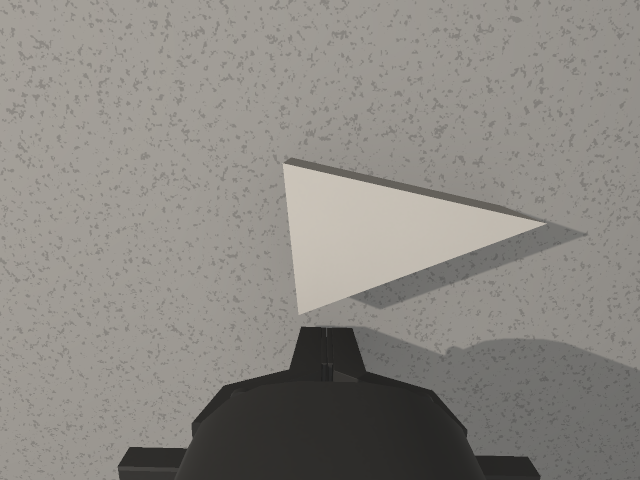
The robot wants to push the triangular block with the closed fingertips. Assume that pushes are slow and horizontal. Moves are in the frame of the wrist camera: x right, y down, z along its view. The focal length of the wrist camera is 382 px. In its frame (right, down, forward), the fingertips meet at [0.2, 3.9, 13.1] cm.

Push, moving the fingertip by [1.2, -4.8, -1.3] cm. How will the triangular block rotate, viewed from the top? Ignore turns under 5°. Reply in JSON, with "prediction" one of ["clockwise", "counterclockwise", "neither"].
{"prediction": "clockwise"}

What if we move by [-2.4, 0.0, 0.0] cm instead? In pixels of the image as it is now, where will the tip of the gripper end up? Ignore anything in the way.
[257, 352]
